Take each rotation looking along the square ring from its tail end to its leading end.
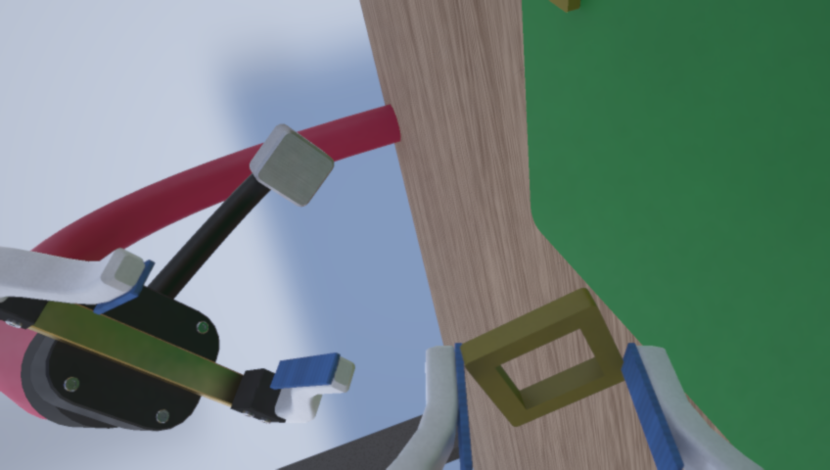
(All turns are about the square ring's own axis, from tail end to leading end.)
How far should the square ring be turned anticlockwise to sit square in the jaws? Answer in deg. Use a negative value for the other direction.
-28.0
